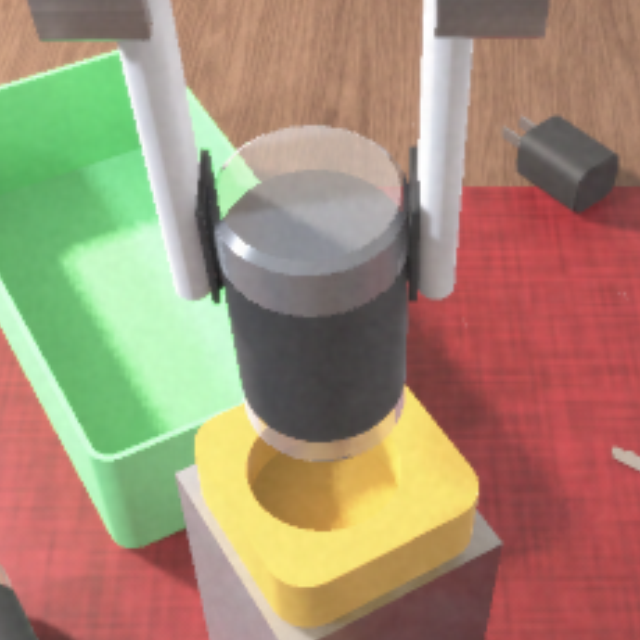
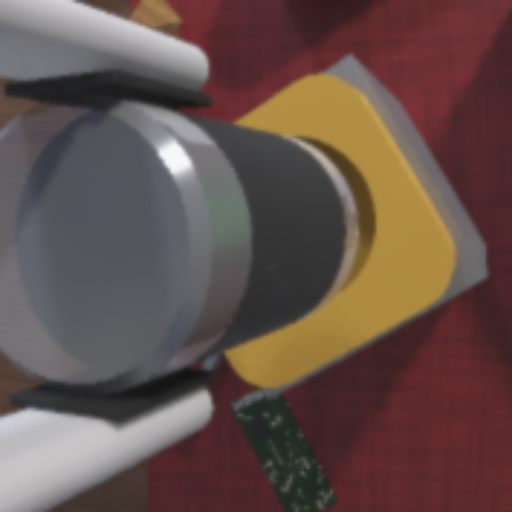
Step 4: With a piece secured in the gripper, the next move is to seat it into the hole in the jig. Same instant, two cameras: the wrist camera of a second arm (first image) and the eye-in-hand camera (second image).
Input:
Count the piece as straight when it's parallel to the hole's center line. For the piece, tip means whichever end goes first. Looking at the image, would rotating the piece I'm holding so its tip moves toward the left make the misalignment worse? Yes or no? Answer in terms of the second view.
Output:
No

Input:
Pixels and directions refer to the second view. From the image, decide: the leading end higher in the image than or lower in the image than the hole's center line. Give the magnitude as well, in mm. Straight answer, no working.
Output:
0.9 mm lower

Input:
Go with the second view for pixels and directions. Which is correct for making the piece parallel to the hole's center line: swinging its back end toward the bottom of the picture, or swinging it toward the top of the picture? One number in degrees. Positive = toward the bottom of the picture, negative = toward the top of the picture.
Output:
+1.1

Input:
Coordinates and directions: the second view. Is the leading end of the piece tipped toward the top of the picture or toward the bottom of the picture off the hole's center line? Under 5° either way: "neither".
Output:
neither

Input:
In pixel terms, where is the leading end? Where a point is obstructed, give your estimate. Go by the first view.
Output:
[325, 397]

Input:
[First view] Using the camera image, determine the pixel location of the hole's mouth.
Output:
[323, 466]

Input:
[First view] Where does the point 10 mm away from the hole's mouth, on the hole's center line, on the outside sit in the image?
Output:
[323, 444]

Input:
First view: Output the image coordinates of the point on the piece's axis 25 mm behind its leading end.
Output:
[320, 338]

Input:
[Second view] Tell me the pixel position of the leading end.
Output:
[268, 230]

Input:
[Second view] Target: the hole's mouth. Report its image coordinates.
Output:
[291, 221]

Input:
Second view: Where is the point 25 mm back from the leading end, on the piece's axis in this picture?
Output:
[220, 234]

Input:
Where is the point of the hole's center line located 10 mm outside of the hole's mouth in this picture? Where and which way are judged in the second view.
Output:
[281, 223]

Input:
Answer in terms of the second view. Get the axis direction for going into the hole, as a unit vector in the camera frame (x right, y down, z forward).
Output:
[0.43, -0.07, 0.90]

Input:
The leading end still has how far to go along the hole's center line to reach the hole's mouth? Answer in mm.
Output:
27.5 mm

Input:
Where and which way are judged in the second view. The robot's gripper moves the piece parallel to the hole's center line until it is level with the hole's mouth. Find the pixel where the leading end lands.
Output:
[297, 225]

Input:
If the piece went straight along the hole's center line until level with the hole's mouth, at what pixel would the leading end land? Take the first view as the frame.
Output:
[327, 461]
